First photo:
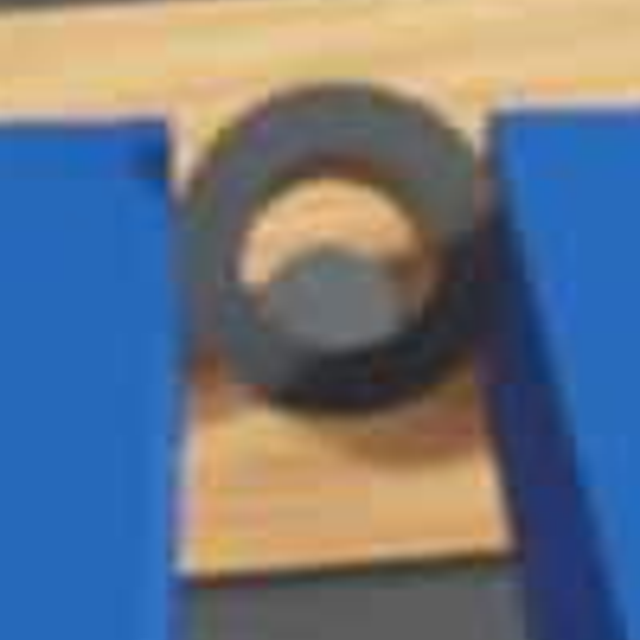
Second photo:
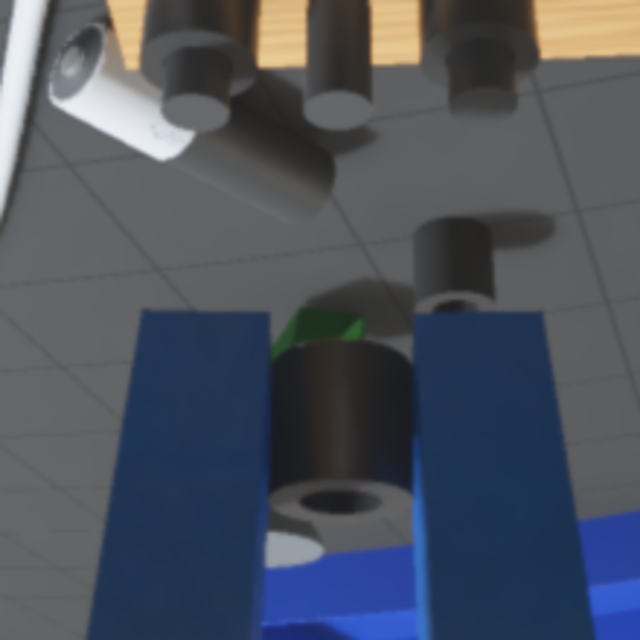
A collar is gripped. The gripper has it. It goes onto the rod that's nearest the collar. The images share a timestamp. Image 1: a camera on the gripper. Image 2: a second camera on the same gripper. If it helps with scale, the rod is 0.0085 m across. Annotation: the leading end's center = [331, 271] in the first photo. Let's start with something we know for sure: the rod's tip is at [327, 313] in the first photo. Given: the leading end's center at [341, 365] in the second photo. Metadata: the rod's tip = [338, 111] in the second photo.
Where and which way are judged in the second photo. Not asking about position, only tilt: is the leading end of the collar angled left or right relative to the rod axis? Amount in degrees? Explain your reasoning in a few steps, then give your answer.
Leading end at [341, 365]
10 mm back along its center line: [341, 449]
If it were straight, that would be at [341, 449]
The difference has a component of 0.0 px left
At about 9.43 px/mm, that's 0.0 / 9.43 = 0.0 mm
Its rear end leans asin(0.0 / 10) = 0° that way
Final answer: 0°

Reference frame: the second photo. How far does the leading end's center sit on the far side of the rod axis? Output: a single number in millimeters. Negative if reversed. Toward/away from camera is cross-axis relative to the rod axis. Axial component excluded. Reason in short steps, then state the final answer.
Leading end at [341, 365], rod at [338, 111]
Gap along the axis ≈ 33.6 mm
Pushed straight on, it lands at [342, 113]
Its miss has a component of 2.3 px farther from the camera
Scale that way ≈ 4.48 px/mm
Offset = 2.3 / 4.48 = 0.5 mm
Final answer: 0.5

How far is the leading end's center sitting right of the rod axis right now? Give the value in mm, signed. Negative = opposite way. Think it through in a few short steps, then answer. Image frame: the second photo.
Leading end at [341, 365], rod at [338, 111]
Gap along the axis ≈ 33.6 mm
Pushed straight on, it lands at [342, 113]
Its miss has a component of 4.2 px right
Scale that way ≈ 8.18 px/mm
Offset = 4.2 / 8.18 = 0.5 mm
Final answer: 0.5

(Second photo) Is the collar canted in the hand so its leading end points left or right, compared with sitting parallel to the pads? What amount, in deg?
0°

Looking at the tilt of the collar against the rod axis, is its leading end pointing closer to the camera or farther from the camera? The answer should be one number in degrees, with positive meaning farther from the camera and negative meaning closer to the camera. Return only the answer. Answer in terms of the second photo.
0
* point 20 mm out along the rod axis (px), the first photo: [335, 295]
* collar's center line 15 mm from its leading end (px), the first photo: [339, 250]
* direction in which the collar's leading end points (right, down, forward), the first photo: [-0.01, 0.10, 0.99]
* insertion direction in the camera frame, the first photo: [-0.01, 0.10, 0.99]
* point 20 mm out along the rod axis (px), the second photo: [337, 255]
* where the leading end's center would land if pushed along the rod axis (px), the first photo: [318, 305]

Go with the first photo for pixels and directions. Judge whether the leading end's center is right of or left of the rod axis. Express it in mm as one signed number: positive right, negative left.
-0.5
